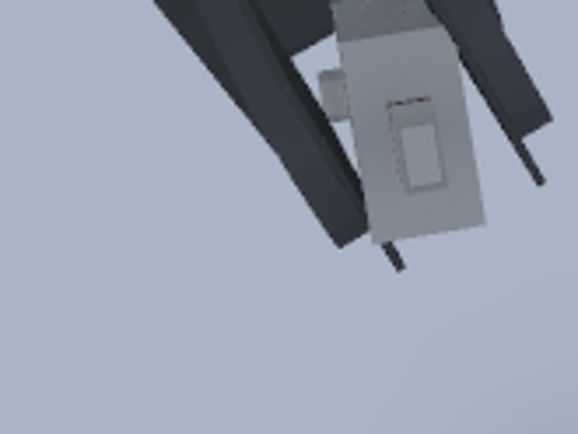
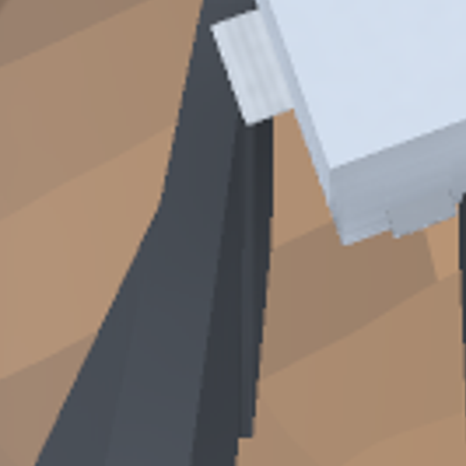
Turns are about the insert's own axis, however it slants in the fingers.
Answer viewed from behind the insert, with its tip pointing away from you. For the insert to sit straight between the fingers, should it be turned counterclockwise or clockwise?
clockwise

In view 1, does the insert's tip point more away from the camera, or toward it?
toward
